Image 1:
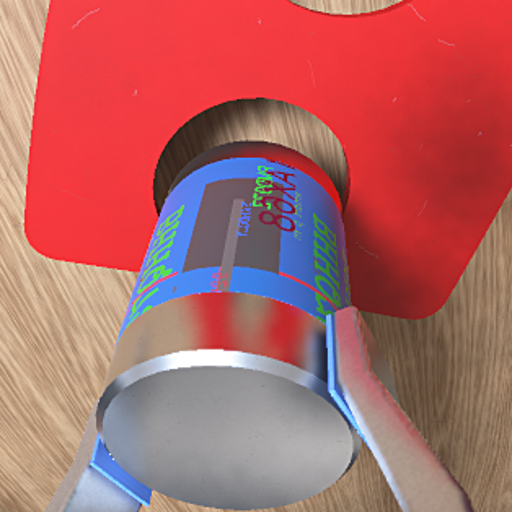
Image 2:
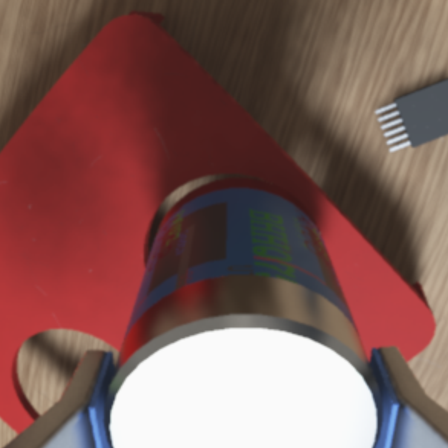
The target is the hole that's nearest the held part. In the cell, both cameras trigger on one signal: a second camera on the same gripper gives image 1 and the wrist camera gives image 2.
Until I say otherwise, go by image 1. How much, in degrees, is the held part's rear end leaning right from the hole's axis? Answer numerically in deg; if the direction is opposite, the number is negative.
-8
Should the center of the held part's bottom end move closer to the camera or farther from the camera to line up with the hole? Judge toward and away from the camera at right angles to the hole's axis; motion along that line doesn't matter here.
closer
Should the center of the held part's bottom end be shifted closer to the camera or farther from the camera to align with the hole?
closer
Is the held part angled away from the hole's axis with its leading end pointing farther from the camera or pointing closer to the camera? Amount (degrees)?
closer, 1 degree
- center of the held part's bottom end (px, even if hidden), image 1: [253, 217]
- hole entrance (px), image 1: [252, 191]
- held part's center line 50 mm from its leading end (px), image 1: [241, 313]
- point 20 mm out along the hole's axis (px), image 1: [256, 219]
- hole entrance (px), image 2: [232, 263]
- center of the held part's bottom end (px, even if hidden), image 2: [238, 256]
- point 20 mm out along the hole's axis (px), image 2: [224, 285]
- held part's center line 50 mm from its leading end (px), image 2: [240, 329]
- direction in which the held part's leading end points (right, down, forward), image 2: [-0.01, -0.33, 0.94]
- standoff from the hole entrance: 7.2 mm
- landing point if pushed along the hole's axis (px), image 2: [241, 249]
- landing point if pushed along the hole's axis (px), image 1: [252, 207]
